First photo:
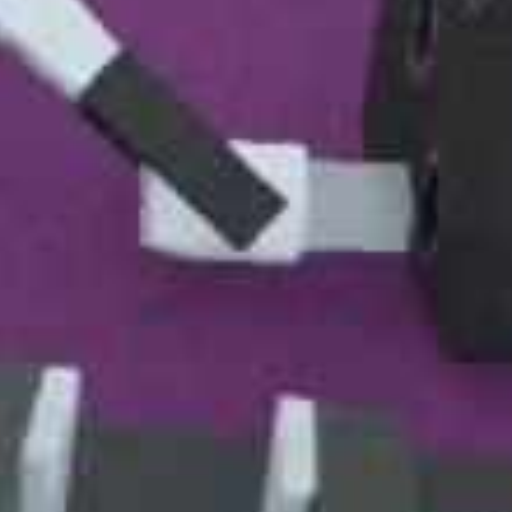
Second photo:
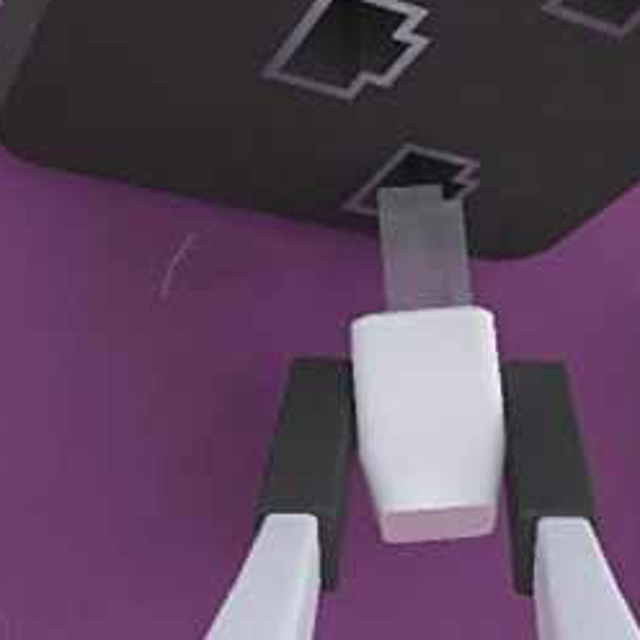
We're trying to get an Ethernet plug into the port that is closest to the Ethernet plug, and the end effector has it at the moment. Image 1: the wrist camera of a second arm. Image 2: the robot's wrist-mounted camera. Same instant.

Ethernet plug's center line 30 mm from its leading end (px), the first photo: (183, 201)
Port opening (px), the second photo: (410, 185)
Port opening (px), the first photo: (428, 209)
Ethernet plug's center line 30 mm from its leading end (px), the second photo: (433, 476)
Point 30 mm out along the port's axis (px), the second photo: (433, 443)
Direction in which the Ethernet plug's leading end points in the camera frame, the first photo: [0.99, 0.02, 0.13]
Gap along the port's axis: 3 mm
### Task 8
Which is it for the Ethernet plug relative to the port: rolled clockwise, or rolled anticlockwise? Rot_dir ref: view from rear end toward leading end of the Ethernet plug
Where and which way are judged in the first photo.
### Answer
Anticlockwise
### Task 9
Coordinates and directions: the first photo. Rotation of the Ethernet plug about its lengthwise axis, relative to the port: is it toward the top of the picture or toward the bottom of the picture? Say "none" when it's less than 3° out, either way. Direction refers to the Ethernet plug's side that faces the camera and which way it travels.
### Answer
Up
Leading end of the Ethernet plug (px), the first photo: (403, 208)
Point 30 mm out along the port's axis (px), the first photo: (208, 201)
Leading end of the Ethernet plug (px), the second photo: (410, 213)
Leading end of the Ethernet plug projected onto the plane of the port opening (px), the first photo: (427, 209)
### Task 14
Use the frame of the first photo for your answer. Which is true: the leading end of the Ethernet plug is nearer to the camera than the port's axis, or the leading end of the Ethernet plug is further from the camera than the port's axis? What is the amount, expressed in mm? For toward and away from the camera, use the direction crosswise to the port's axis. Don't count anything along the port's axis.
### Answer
0 mm
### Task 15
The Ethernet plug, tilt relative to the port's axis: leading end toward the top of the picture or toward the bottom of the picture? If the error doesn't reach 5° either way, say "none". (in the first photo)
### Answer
none
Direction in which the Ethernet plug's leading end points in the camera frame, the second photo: [-0.08, -0.93, 0.36]
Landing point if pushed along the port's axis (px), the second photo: (407, 186)
